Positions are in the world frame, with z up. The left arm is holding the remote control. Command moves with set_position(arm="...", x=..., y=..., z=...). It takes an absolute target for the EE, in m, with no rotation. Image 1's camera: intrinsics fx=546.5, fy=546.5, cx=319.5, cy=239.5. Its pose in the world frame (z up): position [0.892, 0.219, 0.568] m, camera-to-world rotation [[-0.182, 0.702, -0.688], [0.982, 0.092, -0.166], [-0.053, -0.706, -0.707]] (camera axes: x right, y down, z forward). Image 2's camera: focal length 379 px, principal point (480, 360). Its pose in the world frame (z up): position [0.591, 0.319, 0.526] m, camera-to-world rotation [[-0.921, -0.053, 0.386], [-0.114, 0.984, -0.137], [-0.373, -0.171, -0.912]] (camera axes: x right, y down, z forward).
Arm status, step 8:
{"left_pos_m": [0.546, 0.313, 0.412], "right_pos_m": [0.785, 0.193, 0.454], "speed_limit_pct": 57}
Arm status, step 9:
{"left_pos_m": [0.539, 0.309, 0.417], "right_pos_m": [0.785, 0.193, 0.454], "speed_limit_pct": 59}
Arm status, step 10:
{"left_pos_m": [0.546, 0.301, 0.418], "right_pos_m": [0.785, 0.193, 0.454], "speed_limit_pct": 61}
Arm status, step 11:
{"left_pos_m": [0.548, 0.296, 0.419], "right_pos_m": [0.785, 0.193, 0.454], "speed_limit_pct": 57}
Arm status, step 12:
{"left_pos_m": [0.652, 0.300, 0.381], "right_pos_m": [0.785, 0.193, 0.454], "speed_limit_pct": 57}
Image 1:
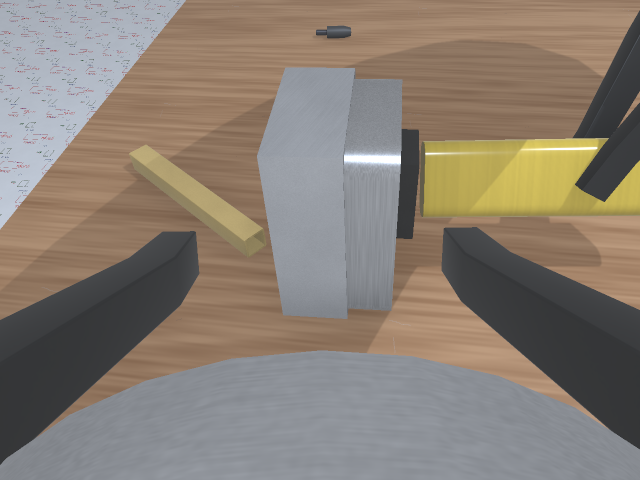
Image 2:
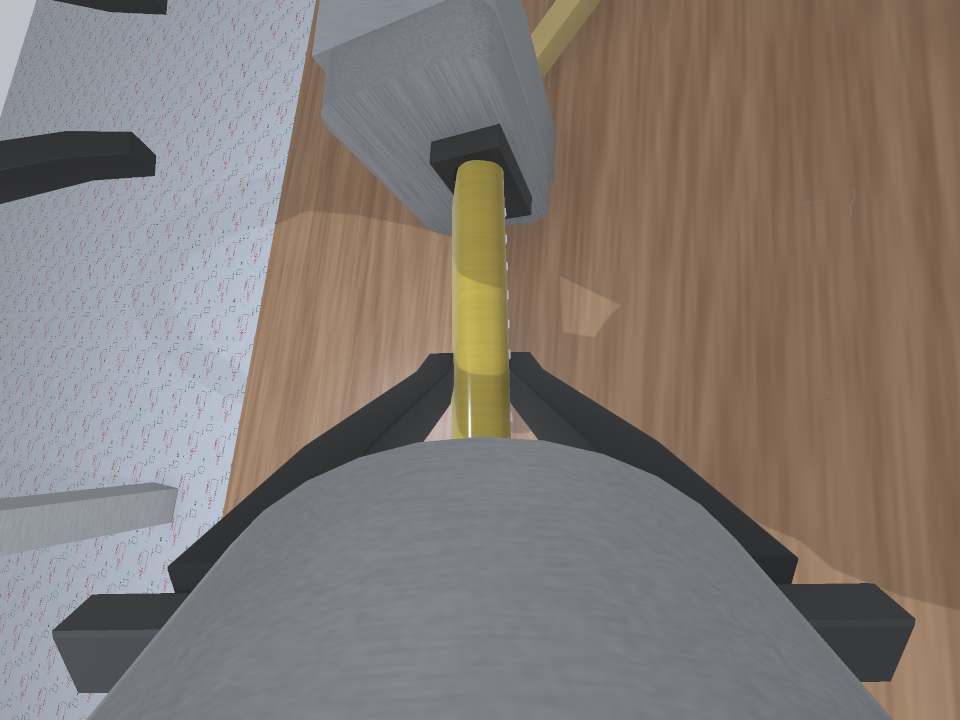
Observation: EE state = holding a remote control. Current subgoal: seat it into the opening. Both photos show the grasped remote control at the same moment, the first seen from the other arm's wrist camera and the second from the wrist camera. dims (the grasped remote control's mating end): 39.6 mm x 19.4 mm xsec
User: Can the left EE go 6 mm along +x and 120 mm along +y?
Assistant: set_position(arm="left", x=0.658, y=0.420, z=0.381)
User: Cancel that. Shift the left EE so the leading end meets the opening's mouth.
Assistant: set_position(arm="left", x=0.650, y=0.297, z=0.375)
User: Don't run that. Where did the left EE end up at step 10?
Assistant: [0.546, 0.301, 0.418]
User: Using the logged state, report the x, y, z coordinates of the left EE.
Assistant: [0.652, 0.300, 0.381]
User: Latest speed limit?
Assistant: 57%
